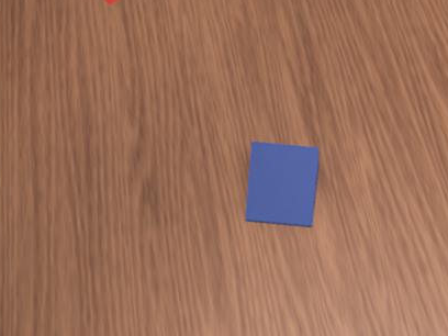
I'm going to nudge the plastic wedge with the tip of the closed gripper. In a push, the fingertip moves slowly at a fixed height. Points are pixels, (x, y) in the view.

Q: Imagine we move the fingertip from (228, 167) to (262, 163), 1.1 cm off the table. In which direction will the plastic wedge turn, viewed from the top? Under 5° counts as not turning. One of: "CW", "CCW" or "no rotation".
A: CW

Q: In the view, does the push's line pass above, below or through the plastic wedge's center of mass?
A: Above it

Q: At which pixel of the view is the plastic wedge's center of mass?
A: (283, 179)

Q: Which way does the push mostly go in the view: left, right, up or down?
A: right
